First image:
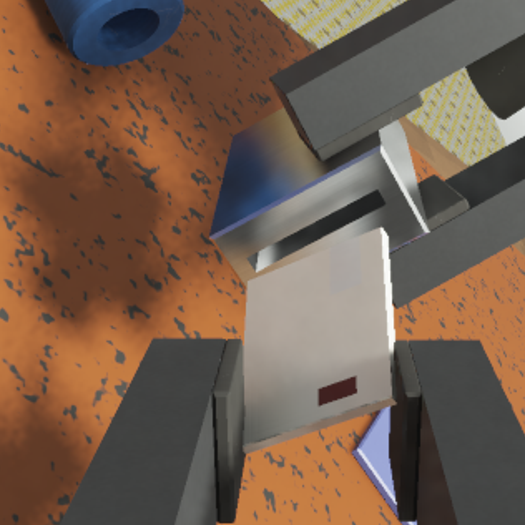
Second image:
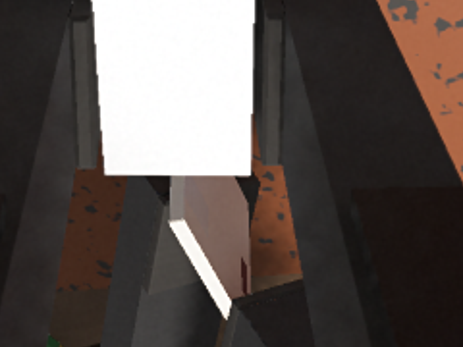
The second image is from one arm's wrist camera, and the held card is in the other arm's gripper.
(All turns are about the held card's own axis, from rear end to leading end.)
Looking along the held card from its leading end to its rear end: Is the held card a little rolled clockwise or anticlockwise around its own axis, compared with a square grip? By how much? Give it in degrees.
Clockwise, 30°
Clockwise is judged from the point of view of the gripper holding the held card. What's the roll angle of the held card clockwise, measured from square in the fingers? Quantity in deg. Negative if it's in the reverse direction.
-30
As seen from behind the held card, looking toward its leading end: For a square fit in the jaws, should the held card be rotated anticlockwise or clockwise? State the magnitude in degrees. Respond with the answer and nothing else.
Clockwise, 30°
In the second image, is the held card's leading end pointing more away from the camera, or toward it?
Toward
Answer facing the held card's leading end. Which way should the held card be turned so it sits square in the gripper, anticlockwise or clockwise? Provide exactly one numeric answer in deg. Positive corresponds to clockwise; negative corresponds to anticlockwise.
-30
